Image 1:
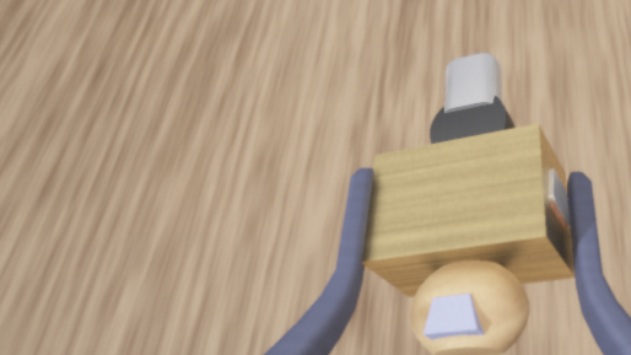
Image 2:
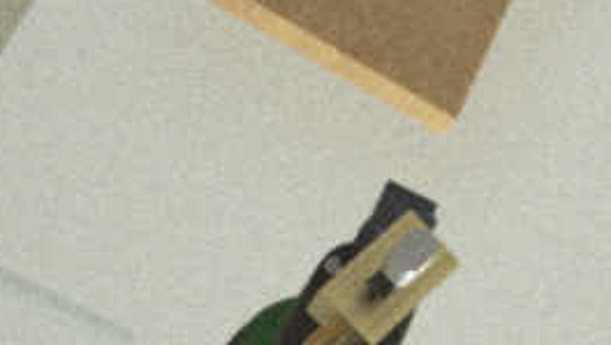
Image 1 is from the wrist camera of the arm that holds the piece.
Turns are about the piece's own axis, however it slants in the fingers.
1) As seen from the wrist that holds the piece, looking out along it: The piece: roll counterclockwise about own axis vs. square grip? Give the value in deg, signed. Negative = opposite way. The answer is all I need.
22
